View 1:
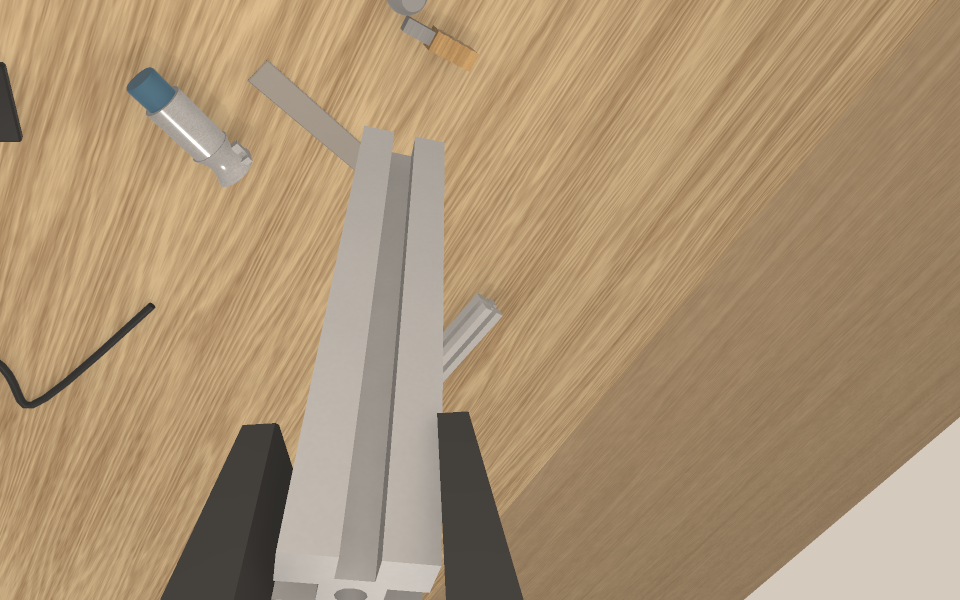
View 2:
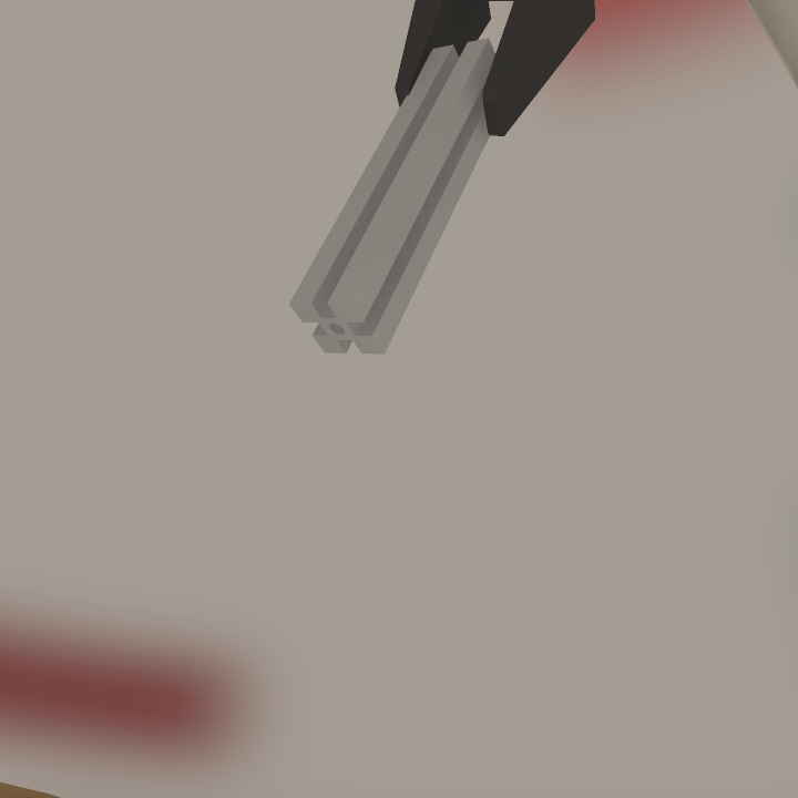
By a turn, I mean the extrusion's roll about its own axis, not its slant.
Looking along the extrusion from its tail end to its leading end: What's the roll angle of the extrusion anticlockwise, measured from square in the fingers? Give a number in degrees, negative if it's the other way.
-14
